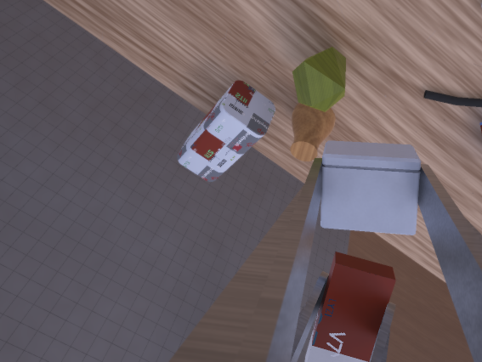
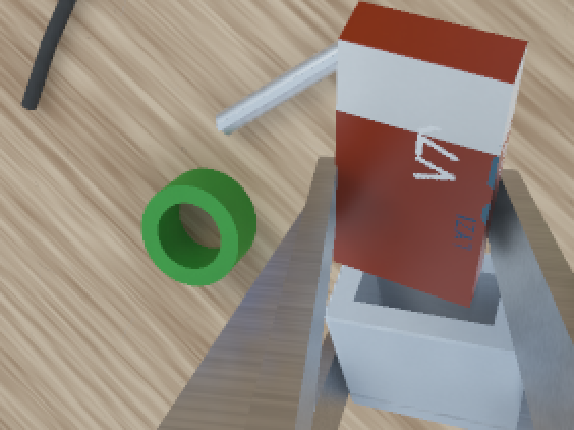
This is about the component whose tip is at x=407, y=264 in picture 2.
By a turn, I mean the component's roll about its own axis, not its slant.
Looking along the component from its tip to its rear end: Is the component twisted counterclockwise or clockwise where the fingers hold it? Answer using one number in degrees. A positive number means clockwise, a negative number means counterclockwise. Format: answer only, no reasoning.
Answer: -16

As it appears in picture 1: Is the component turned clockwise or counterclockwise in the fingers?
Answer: Counterclockwise

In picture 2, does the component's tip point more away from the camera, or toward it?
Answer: Away
